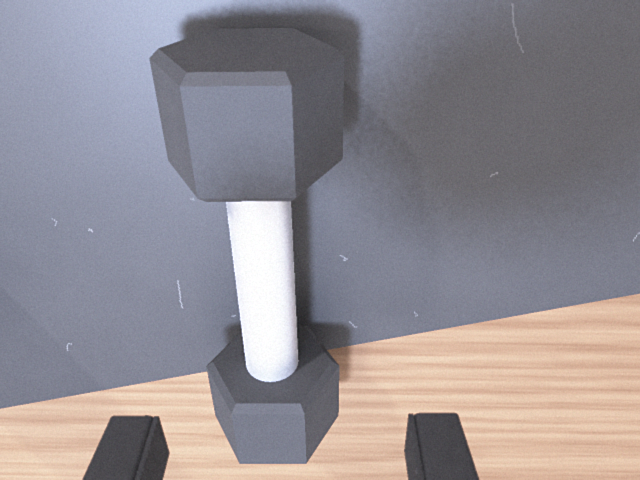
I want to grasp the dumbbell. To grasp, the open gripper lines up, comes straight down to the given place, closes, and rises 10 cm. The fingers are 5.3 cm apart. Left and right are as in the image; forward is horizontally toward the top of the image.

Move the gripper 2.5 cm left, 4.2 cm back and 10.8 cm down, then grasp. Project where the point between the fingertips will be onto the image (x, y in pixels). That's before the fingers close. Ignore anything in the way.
(243, 275)

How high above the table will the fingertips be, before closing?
2.0 cm

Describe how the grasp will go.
It's held firmly, and lifts cleanly.

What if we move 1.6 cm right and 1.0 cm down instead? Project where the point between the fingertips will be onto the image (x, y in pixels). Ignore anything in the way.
(357, 395)

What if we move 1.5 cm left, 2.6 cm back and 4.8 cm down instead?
(250, 355)

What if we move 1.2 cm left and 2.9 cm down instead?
(247, 338)

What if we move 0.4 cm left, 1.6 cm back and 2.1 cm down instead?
(275, 402)

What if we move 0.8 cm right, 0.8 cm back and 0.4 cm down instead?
(321, 438)

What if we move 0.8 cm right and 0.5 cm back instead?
(319, 446)

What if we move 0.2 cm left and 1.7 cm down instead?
(279, 375)

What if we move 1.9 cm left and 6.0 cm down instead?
(233, 266)
